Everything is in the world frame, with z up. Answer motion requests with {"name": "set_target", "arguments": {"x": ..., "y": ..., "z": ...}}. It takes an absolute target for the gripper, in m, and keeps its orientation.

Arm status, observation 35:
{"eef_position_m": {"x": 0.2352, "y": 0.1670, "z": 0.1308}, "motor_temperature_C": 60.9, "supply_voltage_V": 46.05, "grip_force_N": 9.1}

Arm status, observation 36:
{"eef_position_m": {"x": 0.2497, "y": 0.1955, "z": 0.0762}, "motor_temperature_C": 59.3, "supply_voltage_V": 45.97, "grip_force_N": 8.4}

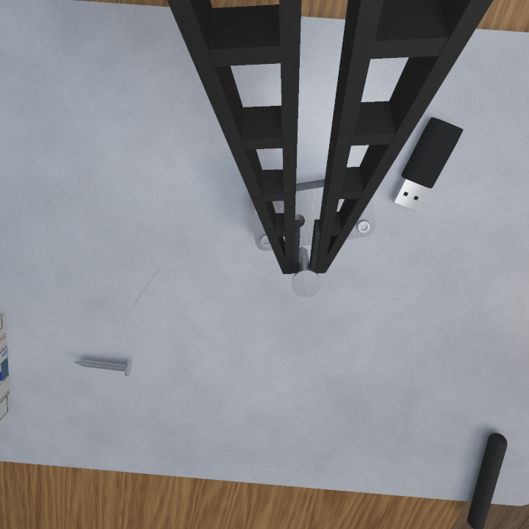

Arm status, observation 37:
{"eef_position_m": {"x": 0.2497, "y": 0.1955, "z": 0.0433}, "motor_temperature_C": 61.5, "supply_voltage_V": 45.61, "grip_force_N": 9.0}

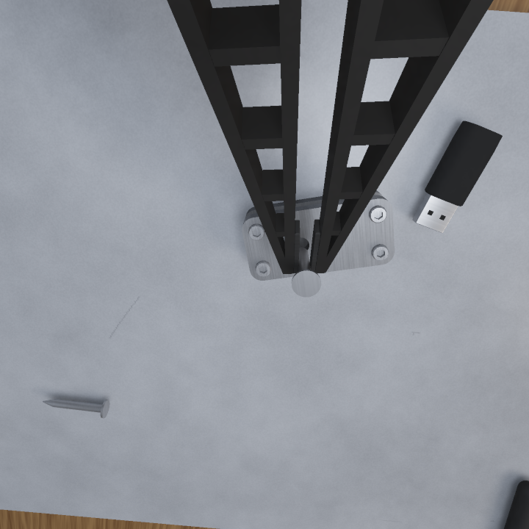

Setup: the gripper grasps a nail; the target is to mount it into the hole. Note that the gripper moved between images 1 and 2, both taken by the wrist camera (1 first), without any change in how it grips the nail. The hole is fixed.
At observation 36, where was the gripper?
{"x": 0.2497, "y": 0.1955, "z": 0.0762}

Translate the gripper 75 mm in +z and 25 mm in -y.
{"name": "set_target", "arguments": {"x": 0.2497, "y": 0.1705, "z": 0.1183}}
